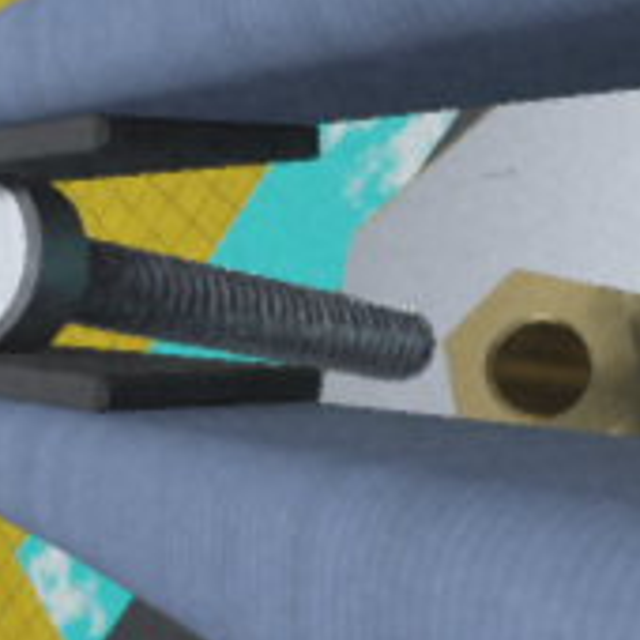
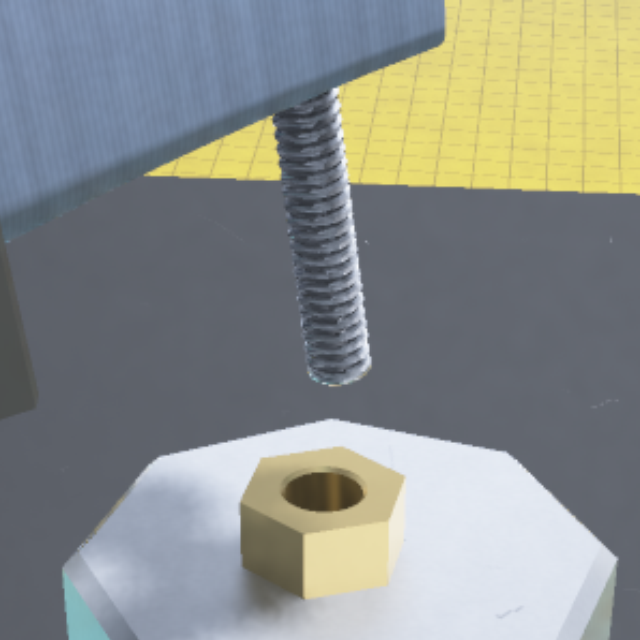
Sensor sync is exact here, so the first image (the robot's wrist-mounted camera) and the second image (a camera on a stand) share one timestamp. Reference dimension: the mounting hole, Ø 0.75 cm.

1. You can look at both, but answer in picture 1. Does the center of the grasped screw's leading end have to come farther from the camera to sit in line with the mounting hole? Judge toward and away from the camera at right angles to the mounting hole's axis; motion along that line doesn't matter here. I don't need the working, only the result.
No
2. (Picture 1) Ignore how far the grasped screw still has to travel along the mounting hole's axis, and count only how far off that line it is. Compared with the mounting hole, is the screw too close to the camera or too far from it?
Too far
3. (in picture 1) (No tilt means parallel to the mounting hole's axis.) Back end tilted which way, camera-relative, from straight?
Toward the camera.
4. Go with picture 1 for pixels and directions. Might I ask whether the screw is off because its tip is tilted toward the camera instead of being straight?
No
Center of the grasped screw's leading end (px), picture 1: (399, 345)
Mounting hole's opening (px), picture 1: (536, 367)
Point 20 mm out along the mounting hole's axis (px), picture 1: (339, 332)
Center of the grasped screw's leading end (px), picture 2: (339, 369)
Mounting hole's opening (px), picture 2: (323, 488)
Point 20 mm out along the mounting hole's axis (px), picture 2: (324, 294)
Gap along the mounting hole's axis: 12 mm
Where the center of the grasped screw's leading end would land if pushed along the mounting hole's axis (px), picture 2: (338, 484)
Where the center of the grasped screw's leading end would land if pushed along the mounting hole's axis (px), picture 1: (515, 365)
